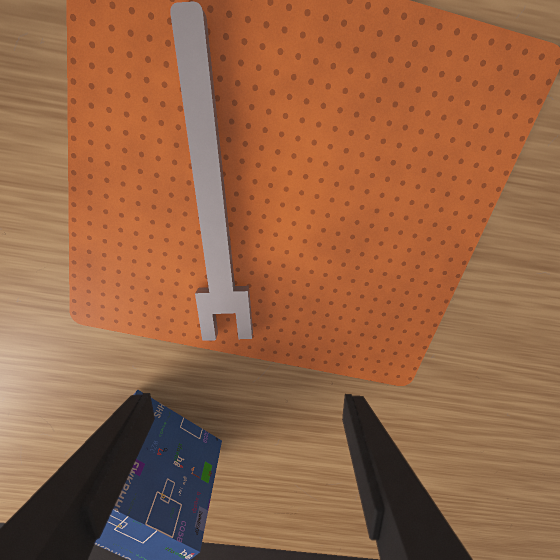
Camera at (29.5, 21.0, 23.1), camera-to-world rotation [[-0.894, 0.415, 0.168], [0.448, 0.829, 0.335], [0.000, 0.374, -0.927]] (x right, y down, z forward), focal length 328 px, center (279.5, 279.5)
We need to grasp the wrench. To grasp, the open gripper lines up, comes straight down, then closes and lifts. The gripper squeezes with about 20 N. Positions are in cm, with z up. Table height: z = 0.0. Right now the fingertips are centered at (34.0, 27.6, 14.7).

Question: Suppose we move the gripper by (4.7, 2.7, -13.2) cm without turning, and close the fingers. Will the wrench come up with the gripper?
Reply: No

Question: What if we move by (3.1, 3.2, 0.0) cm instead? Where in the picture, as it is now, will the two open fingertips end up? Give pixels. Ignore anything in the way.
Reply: (133, 495) and (298, 495)

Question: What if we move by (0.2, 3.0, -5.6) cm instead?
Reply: (222, 369) and (342, 370)
